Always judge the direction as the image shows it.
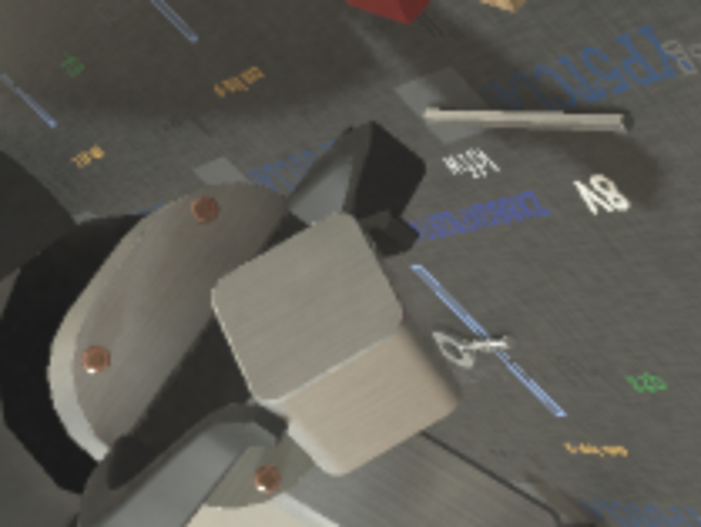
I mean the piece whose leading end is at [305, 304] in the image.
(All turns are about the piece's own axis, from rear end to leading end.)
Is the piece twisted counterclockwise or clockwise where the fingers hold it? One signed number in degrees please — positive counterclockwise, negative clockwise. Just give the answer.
-31

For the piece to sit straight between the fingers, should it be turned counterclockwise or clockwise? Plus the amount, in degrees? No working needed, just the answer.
Counterclockwise, 31 degrees
